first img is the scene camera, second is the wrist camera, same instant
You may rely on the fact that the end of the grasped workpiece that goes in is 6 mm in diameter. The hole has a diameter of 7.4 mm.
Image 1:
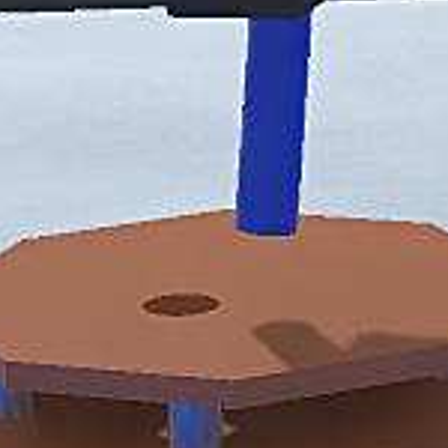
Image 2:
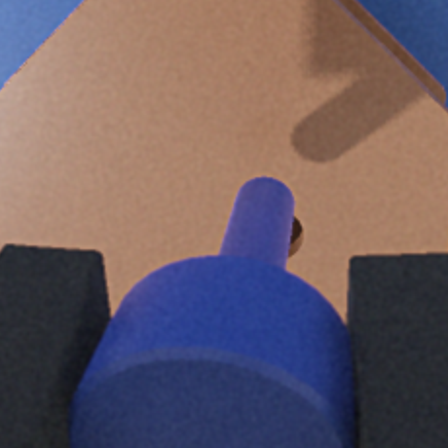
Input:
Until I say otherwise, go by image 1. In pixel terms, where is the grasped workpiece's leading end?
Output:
(265, 228)
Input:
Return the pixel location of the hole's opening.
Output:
(181, 304)
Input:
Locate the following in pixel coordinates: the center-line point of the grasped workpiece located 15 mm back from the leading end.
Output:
(276, 70)
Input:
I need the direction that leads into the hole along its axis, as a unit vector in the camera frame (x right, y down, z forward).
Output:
[0.04, 1.00, 0.07]
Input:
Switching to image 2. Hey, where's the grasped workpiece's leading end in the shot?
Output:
(265, 203)
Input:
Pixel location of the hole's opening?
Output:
(271, 235)
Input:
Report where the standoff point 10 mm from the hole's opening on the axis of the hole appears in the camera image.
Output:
(269, 286)
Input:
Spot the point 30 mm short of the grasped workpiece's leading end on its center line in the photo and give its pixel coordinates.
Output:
(224, 383)
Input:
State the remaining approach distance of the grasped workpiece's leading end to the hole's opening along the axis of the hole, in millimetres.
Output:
8 mm
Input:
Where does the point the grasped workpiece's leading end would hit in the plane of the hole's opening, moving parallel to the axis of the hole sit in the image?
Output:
(267, 167)
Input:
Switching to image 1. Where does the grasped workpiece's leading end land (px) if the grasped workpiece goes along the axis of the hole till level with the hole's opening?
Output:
(269, 310)
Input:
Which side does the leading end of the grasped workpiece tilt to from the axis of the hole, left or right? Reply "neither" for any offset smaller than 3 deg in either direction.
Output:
Left
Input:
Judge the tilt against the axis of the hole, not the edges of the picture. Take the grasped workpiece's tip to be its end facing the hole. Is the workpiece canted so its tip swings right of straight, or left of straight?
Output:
Left
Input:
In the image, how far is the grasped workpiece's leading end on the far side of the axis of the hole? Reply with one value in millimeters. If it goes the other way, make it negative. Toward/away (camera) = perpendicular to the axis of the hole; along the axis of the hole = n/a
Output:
-3
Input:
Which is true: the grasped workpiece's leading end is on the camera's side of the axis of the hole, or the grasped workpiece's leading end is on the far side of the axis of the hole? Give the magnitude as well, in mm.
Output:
Camera's side, 3 mm
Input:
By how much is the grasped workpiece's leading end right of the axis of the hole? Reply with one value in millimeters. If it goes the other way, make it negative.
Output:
8
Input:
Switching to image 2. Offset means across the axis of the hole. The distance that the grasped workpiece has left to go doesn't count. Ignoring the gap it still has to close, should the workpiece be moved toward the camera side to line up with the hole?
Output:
No
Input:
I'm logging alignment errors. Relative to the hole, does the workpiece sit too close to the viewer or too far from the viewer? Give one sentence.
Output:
It sits too close to the viewer.
